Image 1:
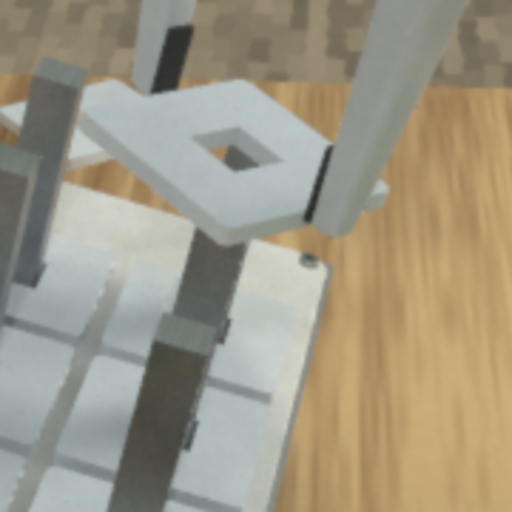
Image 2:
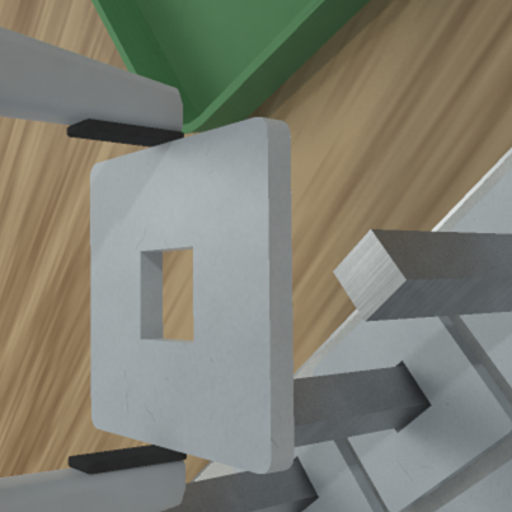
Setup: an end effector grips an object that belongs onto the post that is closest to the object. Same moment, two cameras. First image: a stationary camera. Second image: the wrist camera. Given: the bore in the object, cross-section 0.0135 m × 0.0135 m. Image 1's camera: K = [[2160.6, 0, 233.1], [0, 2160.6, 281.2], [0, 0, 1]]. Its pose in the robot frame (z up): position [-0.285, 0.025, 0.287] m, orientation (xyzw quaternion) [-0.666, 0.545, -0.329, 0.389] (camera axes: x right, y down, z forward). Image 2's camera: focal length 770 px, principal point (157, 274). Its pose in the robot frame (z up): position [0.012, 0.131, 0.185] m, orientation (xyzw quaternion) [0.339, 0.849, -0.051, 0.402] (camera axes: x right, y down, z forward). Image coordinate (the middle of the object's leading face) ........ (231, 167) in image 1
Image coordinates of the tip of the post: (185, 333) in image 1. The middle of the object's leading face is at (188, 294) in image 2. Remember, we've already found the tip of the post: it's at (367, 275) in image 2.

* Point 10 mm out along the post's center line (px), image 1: (196, 292)
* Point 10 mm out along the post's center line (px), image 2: (327, 276)
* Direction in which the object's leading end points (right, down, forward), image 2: [0.83, 0.01, 0.56]
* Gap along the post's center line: 3.71 cm
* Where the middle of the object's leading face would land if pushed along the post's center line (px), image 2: (356, 289)
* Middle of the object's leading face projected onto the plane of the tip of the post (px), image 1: (187, 324)
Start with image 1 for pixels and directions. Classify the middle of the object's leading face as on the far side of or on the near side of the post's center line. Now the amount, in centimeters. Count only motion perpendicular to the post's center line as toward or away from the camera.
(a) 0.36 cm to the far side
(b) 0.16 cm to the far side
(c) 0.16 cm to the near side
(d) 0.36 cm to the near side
a
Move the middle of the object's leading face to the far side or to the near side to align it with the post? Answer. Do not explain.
Near side
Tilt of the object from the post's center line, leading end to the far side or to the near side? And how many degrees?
Far side, 1 degree
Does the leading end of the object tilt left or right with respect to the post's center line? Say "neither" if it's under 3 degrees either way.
neither
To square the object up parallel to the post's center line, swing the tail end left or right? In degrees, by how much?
Left, 1 degree
